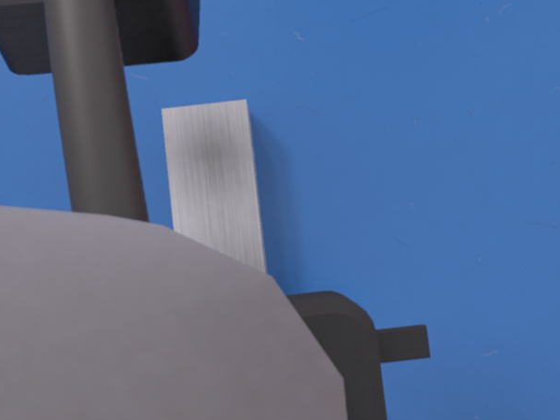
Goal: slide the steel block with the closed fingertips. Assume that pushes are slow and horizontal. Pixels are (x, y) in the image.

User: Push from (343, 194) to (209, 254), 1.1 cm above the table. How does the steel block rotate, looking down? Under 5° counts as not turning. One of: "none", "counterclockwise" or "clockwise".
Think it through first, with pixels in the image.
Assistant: In the image, it goes mostly left.
The center of mass is at (216, 200).
The push's line passes below the center of mass.
Pushing left, below the center of mass, turns it clockwise.
Answer: clockwise
